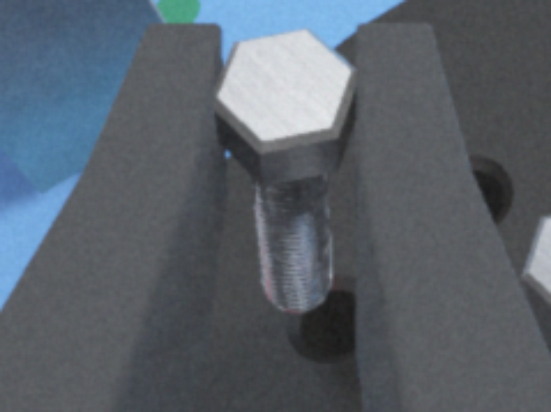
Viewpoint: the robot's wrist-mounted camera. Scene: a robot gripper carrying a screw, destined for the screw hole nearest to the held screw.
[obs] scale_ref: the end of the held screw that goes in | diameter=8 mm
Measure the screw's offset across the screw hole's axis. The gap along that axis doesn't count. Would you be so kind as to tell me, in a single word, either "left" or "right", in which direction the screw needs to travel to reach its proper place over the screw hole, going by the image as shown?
right

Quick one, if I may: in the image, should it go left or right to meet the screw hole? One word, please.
right

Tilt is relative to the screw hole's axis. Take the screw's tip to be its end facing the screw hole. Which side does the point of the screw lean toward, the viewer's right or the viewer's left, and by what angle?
The viewer's left, 14°
